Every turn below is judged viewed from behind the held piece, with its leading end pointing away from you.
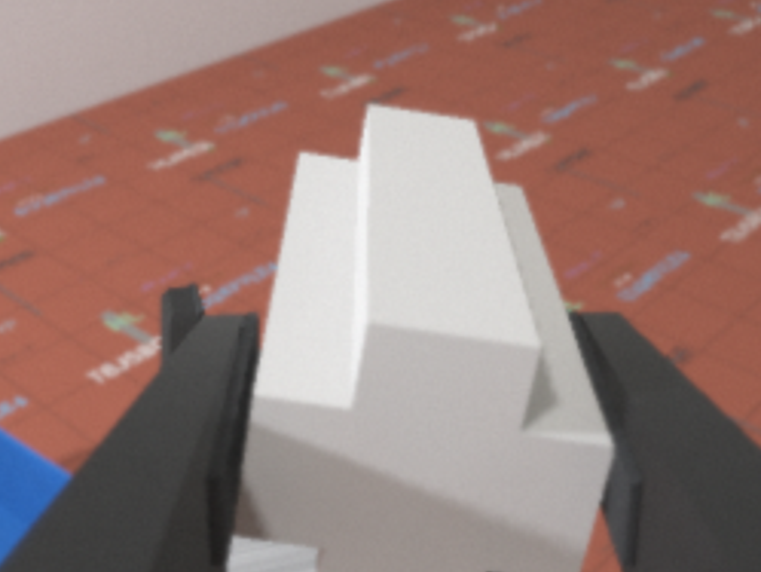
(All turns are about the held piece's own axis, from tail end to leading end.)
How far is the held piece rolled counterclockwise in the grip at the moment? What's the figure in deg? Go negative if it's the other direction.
-10
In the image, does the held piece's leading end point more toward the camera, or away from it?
away
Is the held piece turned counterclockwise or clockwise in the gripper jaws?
clockwise
